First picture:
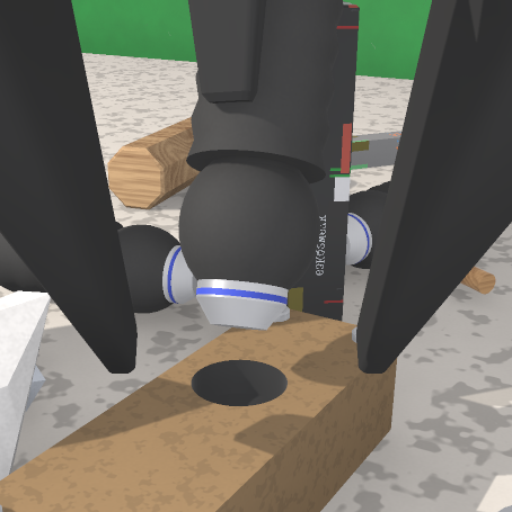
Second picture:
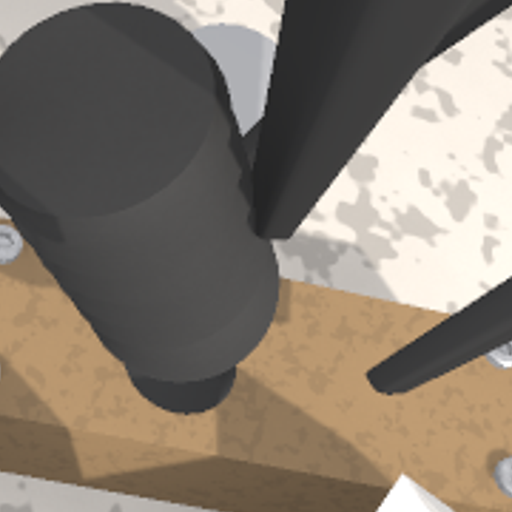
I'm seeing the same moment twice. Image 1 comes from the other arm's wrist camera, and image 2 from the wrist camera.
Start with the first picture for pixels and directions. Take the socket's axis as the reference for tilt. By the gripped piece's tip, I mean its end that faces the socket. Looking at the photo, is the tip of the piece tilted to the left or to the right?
To the left.

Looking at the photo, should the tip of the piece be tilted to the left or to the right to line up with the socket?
To the right.

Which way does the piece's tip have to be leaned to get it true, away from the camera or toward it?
Away
